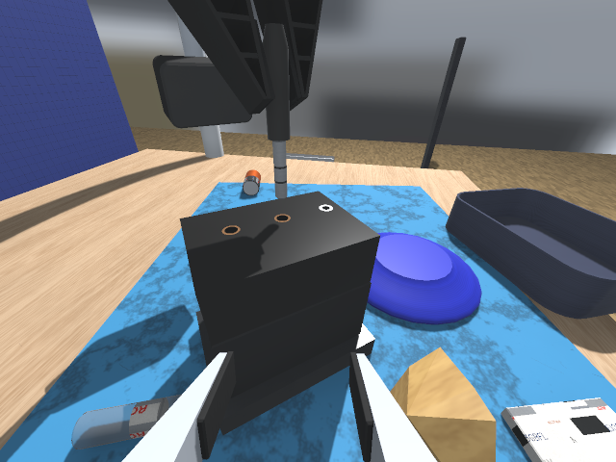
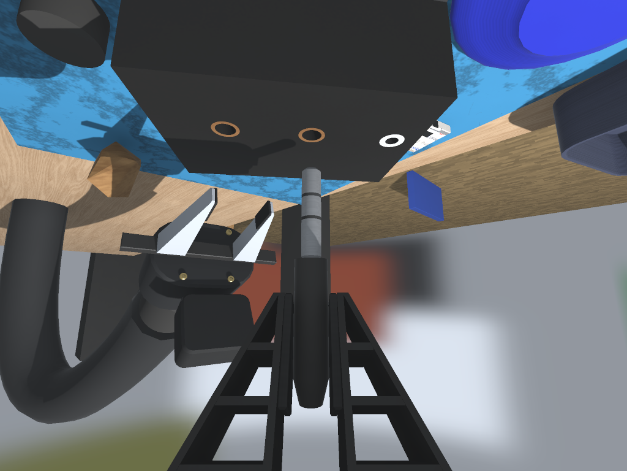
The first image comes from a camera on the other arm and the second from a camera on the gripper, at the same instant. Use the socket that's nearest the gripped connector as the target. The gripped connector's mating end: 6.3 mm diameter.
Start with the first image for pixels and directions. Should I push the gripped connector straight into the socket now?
Yes. It's lined up and straight, so push it straight in.
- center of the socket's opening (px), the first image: (282, 218)
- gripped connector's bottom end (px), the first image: (281, 197)
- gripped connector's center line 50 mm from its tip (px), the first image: (276, 89)
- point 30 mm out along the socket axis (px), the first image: (280, 165)
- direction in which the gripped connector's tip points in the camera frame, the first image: [-0.01, 0.84, 0.54]
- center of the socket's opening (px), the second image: (311, 135)
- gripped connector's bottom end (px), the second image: (311, 169)
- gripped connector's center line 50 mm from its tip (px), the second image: (311, 326)
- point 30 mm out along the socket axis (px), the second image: (311, 220)
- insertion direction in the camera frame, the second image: [0.00, -0.98, 0.20]
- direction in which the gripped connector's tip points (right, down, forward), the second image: [0.00, -0.98, 0.20]
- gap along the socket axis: 13 mm
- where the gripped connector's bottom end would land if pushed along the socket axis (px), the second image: (311, 135)
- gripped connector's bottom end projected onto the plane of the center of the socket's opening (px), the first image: (282, 218)

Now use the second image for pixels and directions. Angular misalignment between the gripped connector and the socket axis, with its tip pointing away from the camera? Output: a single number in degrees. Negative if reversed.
0.3
